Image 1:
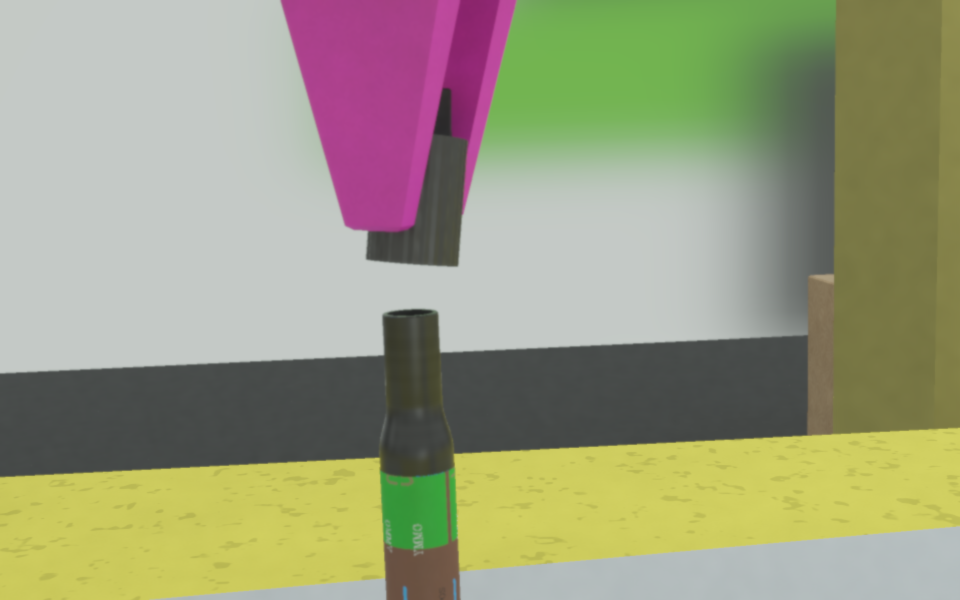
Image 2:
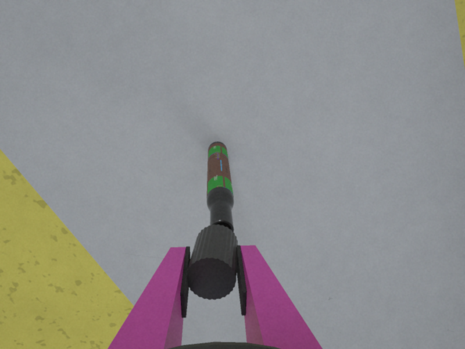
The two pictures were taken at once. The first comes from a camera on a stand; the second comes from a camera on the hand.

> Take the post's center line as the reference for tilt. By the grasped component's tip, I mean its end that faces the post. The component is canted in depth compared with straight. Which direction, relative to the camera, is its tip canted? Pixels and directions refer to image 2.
Away from the camera
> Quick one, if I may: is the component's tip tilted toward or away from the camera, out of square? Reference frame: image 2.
Away
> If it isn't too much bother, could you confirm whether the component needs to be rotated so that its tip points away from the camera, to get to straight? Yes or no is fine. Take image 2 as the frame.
No
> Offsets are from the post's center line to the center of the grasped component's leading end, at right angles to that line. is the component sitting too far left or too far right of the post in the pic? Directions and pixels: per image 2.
too far left
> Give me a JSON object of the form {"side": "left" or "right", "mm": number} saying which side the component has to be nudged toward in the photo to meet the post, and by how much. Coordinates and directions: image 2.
{"side": "right", "mm": 2.4}
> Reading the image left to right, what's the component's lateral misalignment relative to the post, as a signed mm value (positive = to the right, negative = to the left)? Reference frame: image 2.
-2.4 mm
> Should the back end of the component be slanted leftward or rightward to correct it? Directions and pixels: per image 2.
It should be slanted rightward.
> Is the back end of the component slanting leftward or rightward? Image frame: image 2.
It slants leftward.
